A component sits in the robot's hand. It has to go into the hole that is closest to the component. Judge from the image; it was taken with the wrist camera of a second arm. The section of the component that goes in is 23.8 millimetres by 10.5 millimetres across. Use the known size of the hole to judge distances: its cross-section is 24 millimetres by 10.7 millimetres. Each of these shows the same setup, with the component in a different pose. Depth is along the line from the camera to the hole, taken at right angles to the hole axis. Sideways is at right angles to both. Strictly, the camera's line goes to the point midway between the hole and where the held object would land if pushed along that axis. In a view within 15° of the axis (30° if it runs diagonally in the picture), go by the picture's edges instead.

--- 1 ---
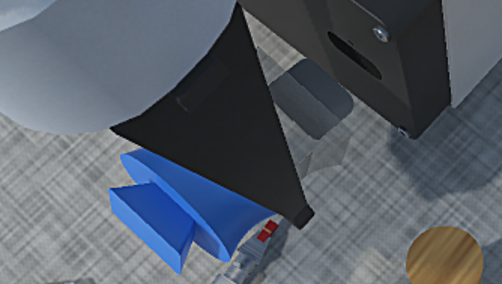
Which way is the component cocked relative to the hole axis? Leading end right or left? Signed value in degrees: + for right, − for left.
6

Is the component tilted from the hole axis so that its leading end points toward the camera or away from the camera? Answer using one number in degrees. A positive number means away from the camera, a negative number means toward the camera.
15

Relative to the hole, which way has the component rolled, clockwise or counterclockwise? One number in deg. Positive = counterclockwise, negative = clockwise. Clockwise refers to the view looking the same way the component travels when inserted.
-10

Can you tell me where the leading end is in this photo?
(328, 84)

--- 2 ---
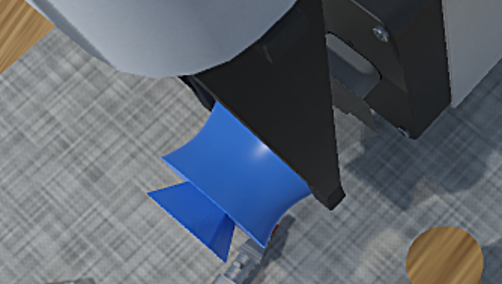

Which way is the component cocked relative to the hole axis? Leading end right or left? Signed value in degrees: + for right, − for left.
0

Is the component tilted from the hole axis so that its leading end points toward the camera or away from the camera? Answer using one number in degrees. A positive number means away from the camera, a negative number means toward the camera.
0

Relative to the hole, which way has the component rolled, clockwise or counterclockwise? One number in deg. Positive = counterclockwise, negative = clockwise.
0

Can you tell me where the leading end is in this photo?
(354, 56)

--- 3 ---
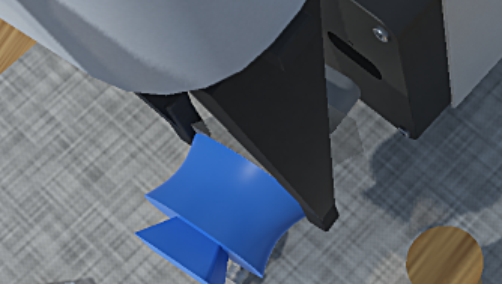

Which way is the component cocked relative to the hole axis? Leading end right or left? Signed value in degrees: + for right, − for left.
-5

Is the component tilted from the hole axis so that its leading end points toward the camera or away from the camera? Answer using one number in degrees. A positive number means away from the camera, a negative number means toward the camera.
5

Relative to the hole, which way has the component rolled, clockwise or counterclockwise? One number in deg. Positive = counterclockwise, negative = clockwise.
0

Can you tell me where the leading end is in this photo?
(332, 74)

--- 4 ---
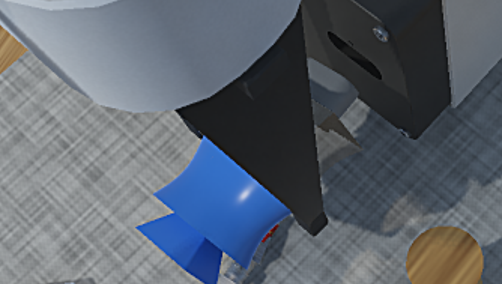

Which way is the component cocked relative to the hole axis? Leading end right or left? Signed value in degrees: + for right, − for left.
-3

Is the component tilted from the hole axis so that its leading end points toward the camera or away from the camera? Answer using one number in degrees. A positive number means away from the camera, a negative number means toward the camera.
-2

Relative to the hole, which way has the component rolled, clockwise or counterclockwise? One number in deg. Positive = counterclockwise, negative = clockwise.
17

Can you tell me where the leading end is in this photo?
(333, 75)

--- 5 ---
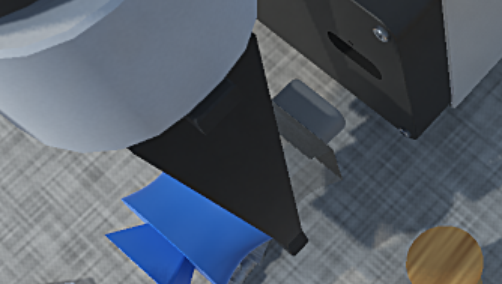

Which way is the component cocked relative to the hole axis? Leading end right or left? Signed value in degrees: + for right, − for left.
2

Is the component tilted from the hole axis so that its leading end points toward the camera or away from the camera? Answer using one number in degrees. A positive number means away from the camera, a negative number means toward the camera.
3

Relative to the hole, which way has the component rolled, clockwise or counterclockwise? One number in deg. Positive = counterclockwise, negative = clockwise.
1

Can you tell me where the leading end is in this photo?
(320, 101)

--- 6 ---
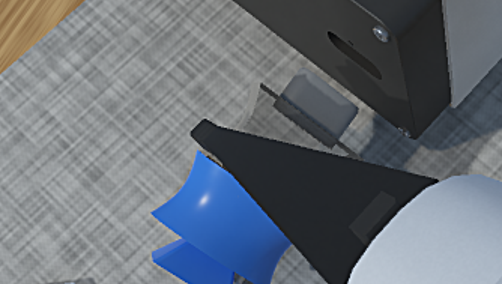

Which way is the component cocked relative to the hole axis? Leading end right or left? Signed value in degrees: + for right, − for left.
-8

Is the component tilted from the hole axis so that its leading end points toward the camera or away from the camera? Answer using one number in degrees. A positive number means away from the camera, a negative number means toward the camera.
-7

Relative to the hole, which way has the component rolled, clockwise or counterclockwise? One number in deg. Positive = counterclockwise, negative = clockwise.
-34

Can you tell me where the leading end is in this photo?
(331, 88)

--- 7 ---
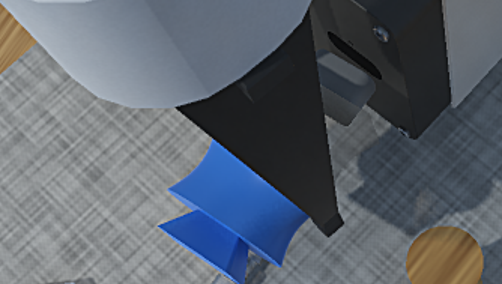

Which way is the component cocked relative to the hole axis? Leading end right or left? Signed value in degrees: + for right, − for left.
-6

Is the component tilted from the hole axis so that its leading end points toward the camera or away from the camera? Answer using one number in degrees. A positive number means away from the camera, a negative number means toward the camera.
3

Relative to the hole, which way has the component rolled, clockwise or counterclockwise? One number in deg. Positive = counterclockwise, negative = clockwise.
2

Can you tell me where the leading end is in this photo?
(347, 68)

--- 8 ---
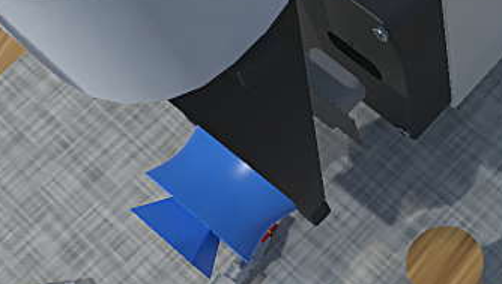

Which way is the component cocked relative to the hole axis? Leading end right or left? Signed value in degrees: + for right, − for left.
0

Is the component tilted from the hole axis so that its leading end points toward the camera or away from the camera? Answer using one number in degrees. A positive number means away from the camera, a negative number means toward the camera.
0

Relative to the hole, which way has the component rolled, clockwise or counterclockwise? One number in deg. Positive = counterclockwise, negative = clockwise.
0

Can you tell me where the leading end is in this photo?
(340, 70)
